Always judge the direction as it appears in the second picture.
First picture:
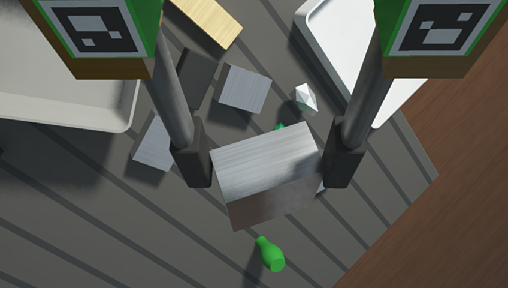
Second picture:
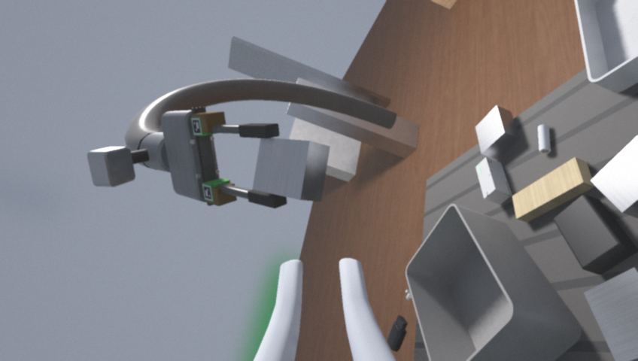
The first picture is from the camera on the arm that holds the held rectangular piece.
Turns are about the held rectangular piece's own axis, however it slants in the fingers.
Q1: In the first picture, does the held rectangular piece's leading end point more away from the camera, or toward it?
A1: away
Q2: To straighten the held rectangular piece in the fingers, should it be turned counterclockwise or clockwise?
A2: counterclockwise
